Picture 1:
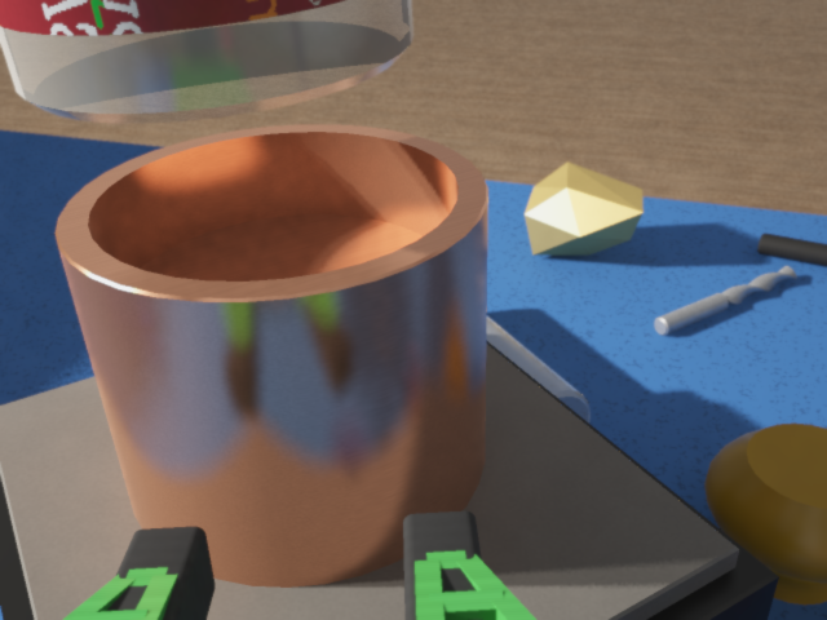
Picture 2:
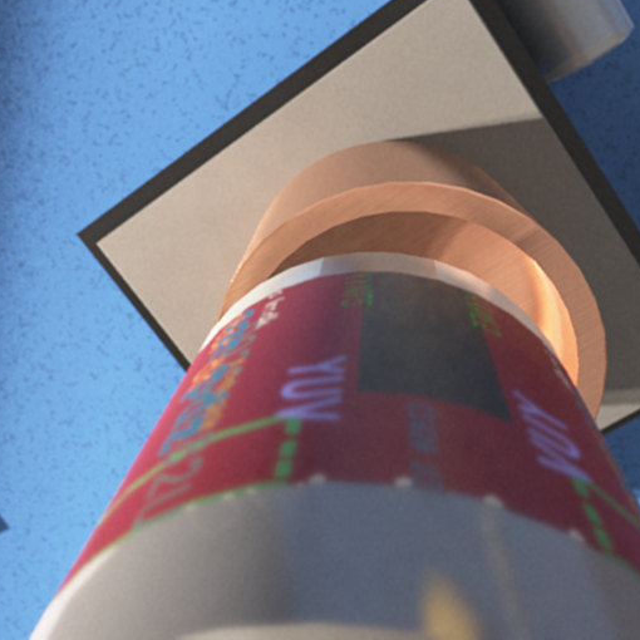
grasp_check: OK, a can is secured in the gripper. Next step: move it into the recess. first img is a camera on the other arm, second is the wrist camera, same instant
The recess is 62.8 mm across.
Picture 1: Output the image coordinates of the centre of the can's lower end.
x=222, y=63
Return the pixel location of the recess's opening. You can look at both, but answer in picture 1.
x=277, y=193
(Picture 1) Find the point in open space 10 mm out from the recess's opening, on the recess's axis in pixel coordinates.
x=270, y=137
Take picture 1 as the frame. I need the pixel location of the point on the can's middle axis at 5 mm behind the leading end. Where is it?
x=216, y=31
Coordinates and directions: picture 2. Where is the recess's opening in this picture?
x=403, y=375
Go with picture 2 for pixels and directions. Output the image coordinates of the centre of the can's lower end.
x=374, y=434
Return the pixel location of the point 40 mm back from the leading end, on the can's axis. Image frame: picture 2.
x=369, y=612
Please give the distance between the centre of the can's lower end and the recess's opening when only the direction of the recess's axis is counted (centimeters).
2.24 cm
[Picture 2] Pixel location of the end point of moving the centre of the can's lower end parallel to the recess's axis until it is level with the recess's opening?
x=370, y=375
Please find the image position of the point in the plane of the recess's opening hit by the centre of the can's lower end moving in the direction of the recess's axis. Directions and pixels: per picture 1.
x=242, y=193
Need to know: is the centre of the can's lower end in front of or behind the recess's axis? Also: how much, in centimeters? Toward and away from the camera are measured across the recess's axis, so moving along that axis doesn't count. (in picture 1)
behind, 0.16 cm
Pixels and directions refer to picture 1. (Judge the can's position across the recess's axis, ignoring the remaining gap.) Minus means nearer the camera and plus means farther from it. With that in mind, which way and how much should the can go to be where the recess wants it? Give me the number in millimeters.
-1.6 mm
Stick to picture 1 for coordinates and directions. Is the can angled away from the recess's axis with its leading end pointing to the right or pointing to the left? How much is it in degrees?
right, 2.4°
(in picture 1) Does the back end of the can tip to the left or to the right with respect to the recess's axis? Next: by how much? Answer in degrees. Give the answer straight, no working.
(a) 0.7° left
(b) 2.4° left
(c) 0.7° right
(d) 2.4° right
b
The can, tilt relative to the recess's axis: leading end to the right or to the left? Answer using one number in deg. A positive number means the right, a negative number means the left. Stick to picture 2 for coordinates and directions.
2.4
